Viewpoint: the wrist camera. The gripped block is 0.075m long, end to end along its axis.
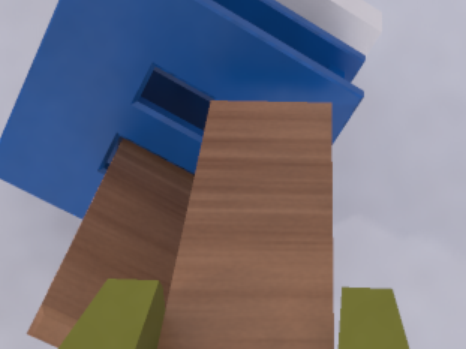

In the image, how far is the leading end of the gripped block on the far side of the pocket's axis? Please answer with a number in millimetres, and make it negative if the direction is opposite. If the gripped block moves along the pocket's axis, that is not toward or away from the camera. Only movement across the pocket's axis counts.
-7.2

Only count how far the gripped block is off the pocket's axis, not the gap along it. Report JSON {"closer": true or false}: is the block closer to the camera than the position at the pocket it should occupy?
{"closer": true}

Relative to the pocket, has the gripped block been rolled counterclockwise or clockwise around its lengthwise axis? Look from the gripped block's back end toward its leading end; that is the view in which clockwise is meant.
counterclockwise

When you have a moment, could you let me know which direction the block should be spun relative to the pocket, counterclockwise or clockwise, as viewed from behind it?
Clockwise

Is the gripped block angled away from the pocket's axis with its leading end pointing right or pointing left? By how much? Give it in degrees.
3 degrees left

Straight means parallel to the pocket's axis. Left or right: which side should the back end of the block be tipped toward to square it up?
Left

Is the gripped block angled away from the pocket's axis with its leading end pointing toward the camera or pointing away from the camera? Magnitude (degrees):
1 degree toward
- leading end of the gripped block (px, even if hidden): (272, 116)
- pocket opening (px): (200, 116)
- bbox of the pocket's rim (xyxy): [136, 68, 263, 161]
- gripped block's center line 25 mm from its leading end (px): (264, 200)
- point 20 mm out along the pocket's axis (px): (179, 174)
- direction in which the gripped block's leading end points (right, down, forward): [-0.04, -0.62, 0.78]
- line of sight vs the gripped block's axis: 26 degrees
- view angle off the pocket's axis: 26 degrees
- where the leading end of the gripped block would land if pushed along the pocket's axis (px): (276, 97)
